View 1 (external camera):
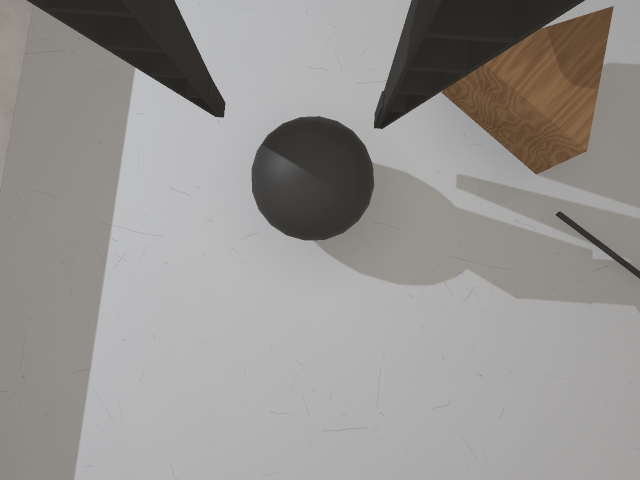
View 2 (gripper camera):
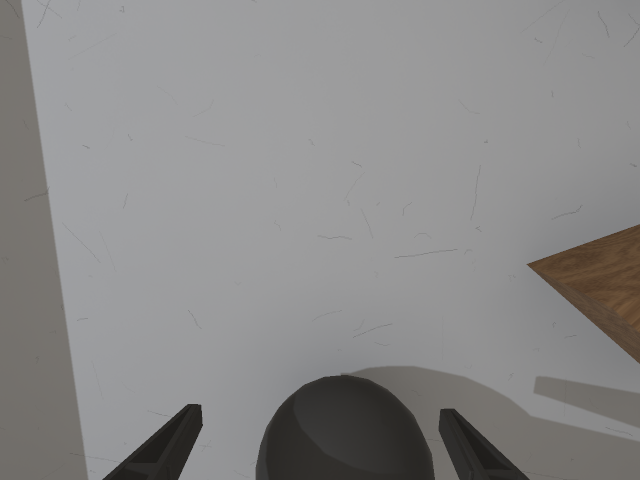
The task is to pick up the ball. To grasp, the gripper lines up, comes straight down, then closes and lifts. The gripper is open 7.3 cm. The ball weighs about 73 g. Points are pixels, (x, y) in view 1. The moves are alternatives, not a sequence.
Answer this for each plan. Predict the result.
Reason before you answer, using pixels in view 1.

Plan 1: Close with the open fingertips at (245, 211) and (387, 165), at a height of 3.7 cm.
Way in: clear.
The fingers overlap it by 2.5 cm from their tips.
Width at the pads: 5.9 cm
Once gripped, the pads press on it about 10° from head-on.
Weight: about 73 g
Center of mass: (312, 180), 0.6 cm horizontally from the middle of where it's gripped
The pads can hold that.
Answer: It's held firmly, and lifts cleanly.

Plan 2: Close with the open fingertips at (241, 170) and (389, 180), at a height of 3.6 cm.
Way in: clear.
The fingers overlap it by 2.5 cm from their tips.
Width at the pads: 5.9 cm
Once gripped, the pads press on it about 10° from head-on.
Weight: about 73 g
Center of mass: (312, 180), 0.2 cm horizontally from the middle of where it's gripped
The pads can hold that.
Answer: It's held firmly, and lifts cleanly.
